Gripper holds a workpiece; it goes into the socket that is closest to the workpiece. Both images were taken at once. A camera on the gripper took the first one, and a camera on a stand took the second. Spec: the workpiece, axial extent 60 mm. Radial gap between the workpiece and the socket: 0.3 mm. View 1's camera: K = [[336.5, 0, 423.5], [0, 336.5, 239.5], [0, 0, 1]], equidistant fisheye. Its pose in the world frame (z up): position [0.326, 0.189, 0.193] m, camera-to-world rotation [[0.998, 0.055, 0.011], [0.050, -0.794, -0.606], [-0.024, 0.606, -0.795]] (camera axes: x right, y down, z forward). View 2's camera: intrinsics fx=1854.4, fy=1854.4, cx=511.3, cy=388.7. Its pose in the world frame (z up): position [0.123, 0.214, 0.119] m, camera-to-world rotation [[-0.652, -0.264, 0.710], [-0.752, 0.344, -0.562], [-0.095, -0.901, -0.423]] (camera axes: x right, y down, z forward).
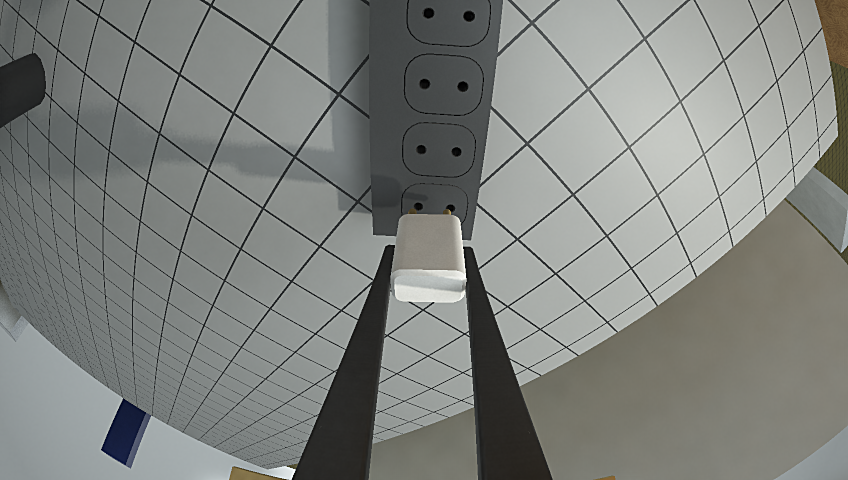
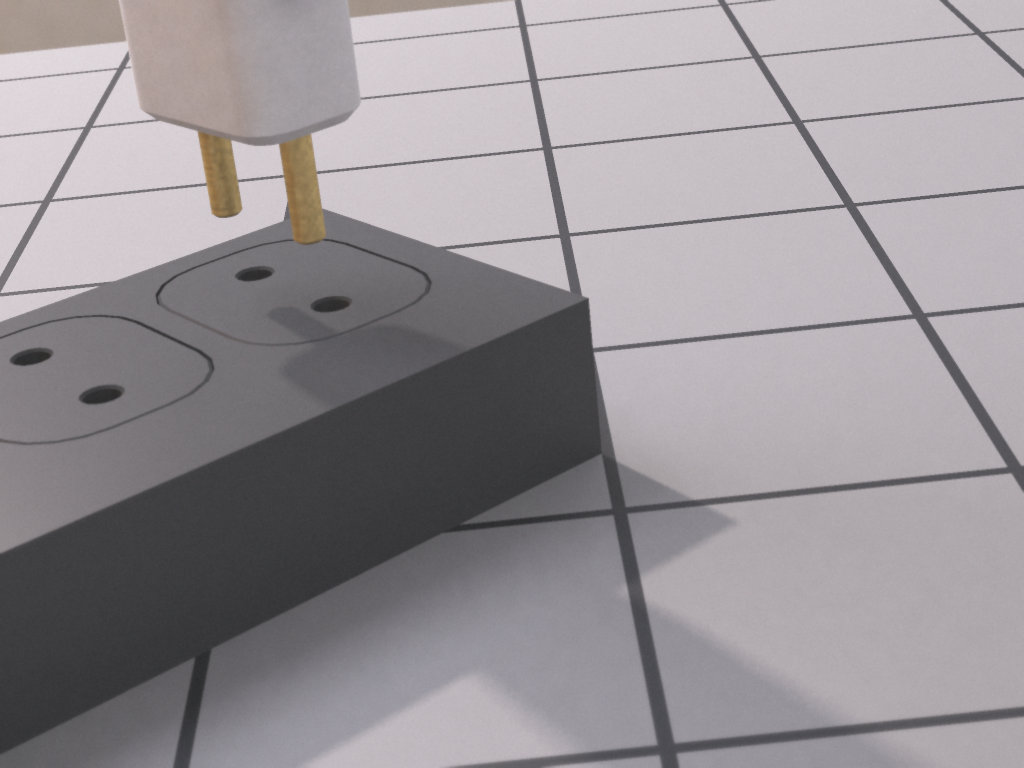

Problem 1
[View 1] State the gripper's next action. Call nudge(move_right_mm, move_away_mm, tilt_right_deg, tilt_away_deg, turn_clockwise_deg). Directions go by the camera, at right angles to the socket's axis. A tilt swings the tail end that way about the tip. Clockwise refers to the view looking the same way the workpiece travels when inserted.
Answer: nudge(2.6, 4.2, 0, 0, 2)
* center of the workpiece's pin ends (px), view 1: (429, 211)
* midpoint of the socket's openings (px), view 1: (434, 207)
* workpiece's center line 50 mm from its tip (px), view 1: (428, 273)
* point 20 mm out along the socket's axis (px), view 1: (434, 226)
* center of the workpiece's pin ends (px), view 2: (267, 226)
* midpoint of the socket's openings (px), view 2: (292, 288)
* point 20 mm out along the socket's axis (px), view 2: (270, 153)
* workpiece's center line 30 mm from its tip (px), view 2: (232, 9)
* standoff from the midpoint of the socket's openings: 11.2 mm
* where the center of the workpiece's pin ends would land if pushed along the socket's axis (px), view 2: (280, 302)
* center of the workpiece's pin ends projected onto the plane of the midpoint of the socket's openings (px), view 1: (429, 201)
